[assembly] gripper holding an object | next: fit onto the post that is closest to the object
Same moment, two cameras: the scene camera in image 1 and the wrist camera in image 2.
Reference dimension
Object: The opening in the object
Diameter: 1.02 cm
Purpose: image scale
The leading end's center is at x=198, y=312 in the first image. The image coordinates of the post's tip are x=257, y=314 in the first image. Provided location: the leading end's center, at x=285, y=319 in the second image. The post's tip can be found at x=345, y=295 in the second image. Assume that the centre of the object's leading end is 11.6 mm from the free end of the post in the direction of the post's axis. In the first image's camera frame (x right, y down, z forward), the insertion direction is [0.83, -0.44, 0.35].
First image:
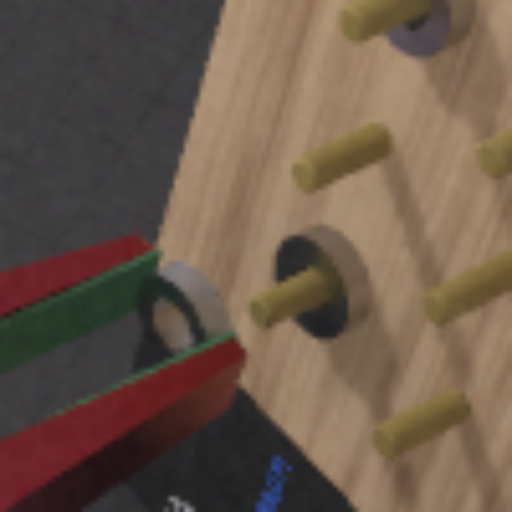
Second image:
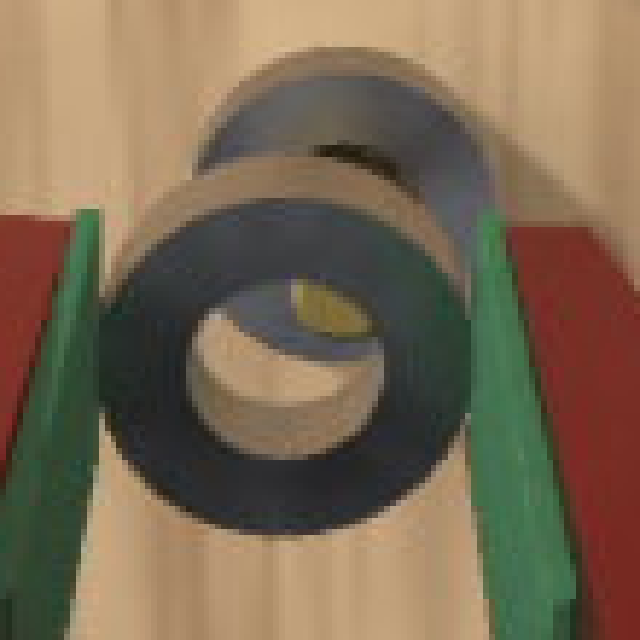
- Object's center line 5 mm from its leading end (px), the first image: x=175, y=325
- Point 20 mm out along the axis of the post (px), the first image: x=168, y=358
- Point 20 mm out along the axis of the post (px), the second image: x=351, y=450
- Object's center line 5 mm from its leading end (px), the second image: x=285, y=364
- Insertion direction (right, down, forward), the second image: [-0.05, -0.23, 0.97]
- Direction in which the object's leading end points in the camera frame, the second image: [-0.06, -0.29, 0.95]
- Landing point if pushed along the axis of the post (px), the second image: x=286, y=238
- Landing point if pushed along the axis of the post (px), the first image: x=249, y=287
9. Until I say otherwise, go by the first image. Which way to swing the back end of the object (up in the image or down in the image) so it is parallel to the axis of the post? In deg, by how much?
Up, 2.5°
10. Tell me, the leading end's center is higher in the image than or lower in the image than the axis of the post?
Higher
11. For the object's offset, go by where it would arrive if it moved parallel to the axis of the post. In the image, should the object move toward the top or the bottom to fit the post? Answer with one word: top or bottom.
bottom
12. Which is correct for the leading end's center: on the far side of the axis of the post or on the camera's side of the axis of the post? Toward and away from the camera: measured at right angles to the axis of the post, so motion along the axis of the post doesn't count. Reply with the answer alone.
Camera's side
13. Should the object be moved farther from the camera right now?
Yes
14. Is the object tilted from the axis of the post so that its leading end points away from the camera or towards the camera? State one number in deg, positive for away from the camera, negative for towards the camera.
-3.1
